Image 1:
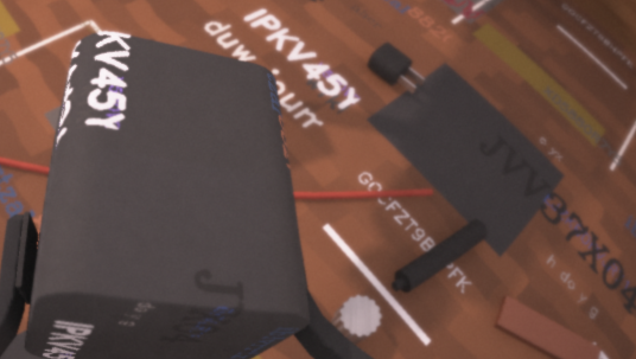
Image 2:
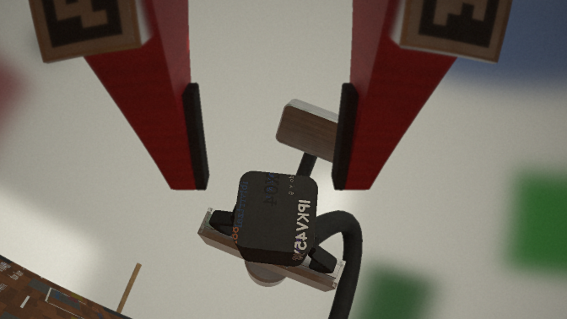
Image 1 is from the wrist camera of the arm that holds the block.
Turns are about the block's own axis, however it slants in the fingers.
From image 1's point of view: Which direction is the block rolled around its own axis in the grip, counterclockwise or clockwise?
clockwise
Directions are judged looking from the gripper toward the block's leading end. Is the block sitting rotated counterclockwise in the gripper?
no
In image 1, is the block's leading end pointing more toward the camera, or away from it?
away
